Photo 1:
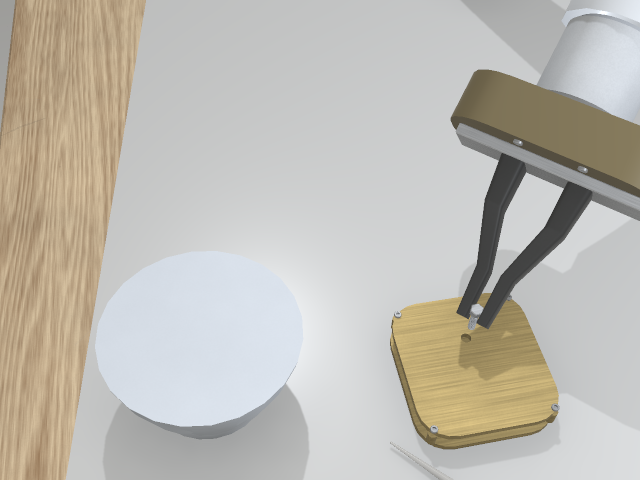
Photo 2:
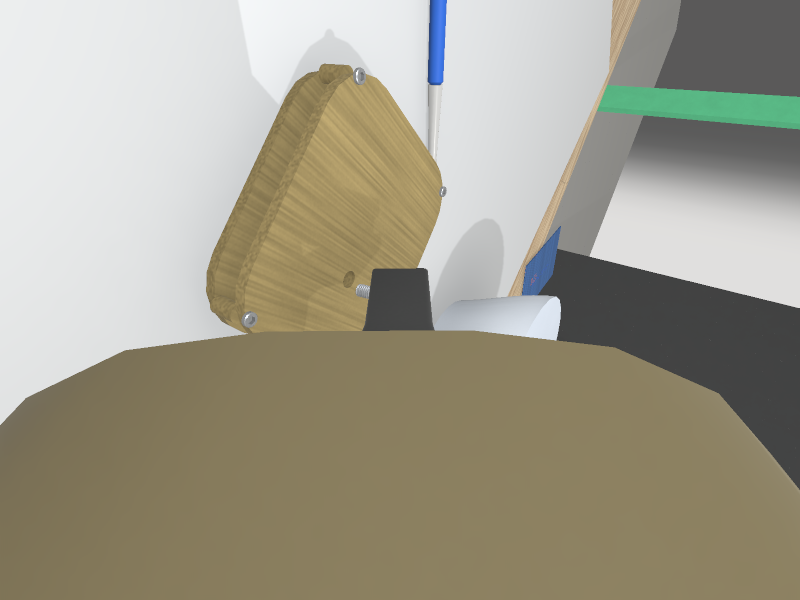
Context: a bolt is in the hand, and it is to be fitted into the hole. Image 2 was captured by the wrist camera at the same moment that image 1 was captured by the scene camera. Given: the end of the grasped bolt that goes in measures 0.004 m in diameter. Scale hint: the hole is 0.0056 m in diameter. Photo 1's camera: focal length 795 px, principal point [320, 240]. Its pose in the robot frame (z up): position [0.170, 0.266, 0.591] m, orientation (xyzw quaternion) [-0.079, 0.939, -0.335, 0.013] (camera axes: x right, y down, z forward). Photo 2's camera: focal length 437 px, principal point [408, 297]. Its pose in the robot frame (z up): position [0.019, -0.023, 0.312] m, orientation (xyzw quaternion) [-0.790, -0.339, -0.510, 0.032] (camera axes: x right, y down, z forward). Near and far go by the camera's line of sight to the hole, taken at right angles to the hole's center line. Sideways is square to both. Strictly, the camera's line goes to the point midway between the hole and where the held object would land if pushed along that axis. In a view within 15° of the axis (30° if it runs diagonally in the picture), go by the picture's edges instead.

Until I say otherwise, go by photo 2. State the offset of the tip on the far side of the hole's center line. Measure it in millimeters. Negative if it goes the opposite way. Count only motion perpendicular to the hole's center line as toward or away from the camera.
-3
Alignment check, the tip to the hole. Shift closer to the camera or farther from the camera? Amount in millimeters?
3 mm farther
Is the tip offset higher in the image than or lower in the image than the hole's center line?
Lower
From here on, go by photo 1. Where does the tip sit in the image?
[471, 326]
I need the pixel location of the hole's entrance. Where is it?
[466, 338]
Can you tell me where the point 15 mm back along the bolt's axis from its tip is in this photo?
[475, 314]
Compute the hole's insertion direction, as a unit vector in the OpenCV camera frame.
[-0.03, 0.63, 0.77]
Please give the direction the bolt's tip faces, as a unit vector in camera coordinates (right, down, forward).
[0.01, 0.54, 0.84]
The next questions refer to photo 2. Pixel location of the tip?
[358, 290]
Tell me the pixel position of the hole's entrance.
[349, 279]
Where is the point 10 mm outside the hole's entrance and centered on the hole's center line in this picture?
[374, 288]
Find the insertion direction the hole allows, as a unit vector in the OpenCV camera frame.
[-0.83, -0.30, 0.48]
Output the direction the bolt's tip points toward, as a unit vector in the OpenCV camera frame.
[-0.89, -0.21, 0.41]
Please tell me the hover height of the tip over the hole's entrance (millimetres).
7
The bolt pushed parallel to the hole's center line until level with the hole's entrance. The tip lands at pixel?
[342, 283]
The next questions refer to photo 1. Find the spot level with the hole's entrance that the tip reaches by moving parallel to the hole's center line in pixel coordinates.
[469, 333]
